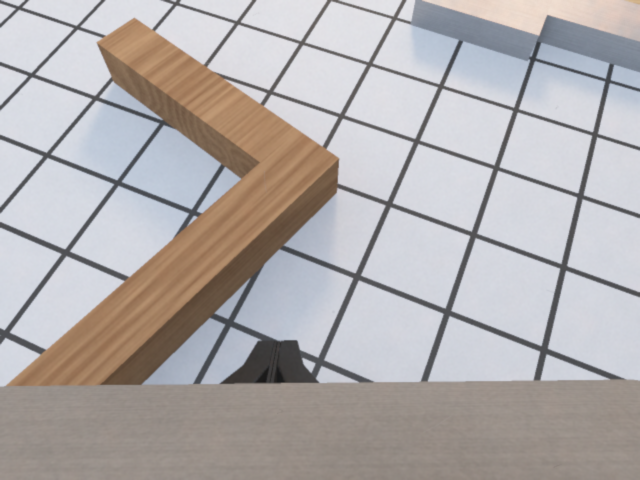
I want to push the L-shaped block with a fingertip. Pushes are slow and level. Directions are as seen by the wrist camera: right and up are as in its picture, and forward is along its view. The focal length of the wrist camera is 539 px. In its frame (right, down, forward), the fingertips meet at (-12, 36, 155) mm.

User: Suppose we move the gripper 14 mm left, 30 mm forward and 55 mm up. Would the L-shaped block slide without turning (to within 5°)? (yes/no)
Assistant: no

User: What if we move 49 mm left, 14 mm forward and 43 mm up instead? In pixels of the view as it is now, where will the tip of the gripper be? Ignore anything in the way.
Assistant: (127, 219)

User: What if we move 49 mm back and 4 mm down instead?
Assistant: (258, 441)

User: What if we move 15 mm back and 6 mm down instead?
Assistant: (273, 399)

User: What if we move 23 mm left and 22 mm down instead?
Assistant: (198, 441)
